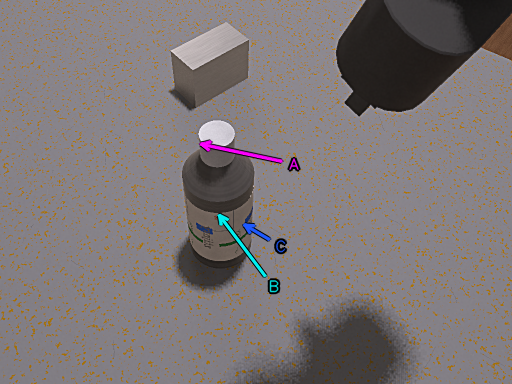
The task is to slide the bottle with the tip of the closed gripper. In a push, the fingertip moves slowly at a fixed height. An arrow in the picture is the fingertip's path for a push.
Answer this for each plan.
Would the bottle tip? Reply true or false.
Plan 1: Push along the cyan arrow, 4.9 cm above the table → false
